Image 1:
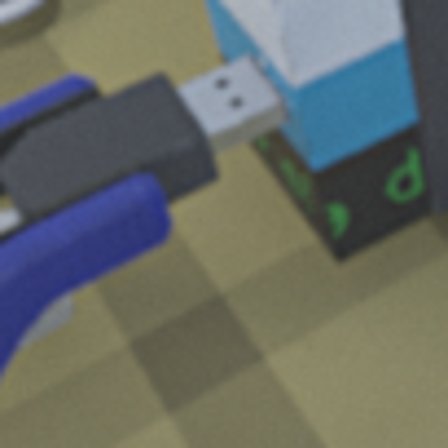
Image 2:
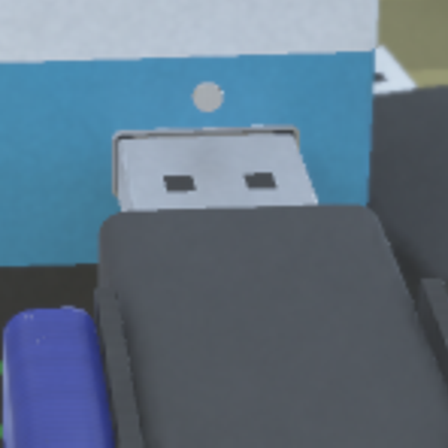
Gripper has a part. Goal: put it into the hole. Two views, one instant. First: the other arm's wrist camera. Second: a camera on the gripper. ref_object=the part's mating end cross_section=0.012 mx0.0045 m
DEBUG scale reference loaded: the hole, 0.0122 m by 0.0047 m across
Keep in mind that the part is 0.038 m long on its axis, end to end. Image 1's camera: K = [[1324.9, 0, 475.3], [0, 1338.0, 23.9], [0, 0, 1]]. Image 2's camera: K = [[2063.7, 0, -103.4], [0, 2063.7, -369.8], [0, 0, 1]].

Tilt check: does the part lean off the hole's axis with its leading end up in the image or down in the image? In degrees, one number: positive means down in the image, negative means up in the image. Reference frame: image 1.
0
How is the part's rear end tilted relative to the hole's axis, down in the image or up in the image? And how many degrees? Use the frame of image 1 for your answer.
0°
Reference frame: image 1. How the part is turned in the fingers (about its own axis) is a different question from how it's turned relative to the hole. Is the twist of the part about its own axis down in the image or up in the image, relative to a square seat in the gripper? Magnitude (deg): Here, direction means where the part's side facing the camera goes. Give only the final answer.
0°
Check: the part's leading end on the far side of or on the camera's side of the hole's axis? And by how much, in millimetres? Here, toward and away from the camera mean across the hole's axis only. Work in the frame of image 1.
0.1 mm to the far side
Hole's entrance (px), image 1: [269, 87]
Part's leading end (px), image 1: [268, 87]
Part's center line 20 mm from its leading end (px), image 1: [140, 148]
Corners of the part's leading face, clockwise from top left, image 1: [248, 54], [283, 98], [289, 121], [254, 77]
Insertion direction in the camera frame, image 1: [0.84, -0.40, 0.36]
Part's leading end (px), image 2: [204, 163]
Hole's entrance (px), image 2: [205, 161]
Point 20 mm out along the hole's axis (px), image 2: [261, 350]
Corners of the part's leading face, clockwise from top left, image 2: [117, 137], [293, 132], [290, 188], [116, 194]
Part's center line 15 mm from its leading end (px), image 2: [244, 300]
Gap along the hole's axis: 0.2 mm
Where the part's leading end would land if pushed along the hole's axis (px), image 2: [204, 161]
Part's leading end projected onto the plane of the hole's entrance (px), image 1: [269, 87]
